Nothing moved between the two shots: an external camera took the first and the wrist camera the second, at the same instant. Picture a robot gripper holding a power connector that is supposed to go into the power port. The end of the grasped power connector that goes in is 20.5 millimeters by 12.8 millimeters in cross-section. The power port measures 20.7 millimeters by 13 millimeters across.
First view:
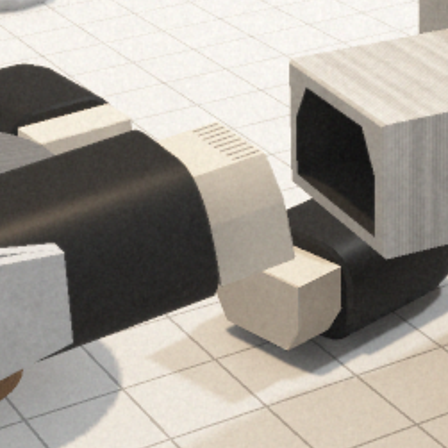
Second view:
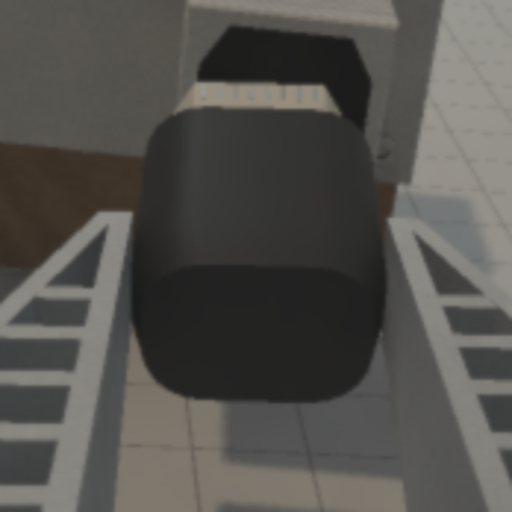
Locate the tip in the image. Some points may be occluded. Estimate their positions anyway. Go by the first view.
(251,183)
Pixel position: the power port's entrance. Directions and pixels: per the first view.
(333,155)
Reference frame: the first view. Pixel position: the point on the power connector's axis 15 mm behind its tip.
(137,223)
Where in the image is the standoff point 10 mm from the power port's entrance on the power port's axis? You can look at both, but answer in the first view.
(259,171)
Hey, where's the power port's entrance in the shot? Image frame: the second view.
(284,83)
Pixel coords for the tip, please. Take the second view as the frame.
(257,133)
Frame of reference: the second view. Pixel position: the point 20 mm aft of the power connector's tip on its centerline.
(257,227)
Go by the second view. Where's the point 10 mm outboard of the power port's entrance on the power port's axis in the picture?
(287,113)
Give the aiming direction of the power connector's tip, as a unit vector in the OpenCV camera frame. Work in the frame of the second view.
[0.01, -0.55, 0.84]
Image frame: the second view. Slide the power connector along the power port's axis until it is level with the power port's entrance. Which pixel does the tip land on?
(256,103)
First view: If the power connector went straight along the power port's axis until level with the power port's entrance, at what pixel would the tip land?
(322,168)
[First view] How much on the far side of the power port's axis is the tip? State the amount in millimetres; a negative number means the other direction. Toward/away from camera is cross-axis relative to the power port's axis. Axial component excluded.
+4.0
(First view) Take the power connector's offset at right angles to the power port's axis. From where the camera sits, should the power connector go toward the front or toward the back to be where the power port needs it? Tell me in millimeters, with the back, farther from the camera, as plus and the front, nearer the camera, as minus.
-4.0 mm
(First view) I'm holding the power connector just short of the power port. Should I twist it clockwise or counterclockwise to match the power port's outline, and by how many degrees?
Clockwise, 5 degrees.
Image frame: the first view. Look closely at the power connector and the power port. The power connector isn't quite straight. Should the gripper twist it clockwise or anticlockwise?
clockwise
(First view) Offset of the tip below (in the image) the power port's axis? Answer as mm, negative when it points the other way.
+1.2
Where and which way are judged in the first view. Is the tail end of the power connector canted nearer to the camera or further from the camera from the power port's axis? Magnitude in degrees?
3° further
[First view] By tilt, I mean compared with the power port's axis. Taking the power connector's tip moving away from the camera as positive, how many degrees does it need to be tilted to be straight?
3°
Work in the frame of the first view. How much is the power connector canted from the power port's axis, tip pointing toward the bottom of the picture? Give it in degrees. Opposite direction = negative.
-7
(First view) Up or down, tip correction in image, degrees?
Down 7°
